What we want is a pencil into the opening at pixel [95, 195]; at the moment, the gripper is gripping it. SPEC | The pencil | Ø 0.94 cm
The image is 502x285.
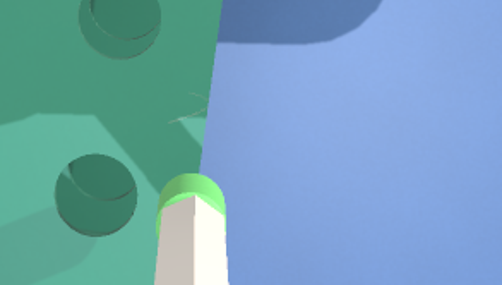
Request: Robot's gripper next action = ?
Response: Move the pencil 13.9 mm to the left and 3.9 mm away from the viewer. Then slide it straight in.

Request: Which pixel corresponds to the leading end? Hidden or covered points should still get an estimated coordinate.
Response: (191,204)

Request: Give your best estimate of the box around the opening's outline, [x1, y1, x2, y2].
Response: [54, 153, 137, 236]

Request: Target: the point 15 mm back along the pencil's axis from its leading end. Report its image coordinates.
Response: (190,238)

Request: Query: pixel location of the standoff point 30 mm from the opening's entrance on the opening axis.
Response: (75,263)

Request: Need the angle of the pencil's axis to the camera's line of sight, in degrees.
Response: 16 deg

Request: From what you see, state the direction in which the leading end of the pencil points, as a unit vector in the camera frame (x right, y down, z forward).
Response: [0.03, -0.03, 1.00]

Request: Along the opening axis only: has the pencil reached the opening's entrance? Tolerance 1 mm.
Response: no

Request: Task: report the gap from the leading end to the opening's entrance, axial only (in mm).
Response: 9.8 mm

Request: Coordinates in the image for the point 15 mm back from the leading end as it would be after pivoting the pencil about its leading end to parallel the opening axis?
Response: (190,238)

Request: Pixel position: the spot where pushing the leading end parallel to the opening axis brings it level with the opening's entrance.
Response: (191,185)
